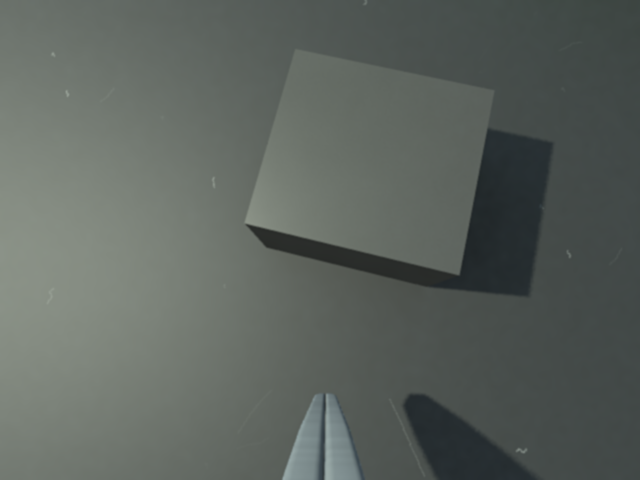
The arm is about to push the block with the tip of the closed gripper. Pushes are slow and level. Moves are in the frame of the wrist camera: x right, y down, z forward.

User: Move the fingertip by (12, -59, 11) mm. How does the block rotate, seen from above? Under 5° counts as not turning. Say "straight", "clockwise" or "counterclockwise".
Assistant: straight

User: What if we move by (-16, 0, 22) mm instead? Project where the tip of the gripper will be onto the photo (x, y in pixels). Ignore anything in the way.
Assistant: (281, 375)

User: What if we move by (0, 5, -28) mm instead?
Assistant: (327, 462)

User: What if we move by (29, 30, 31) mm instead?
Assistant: (399, 446)
